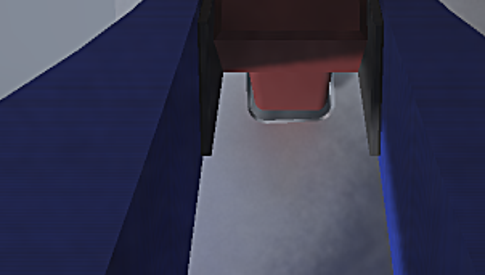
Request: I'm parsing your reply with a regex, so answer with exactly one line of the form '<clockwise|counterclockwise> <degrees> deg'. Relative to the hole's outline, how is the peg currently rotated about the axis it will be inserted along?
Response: clockwise 3 deg

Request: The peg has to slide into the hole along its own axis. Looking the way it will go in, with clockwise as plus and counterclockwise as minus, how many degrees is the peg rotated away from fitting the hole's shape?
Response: +3°
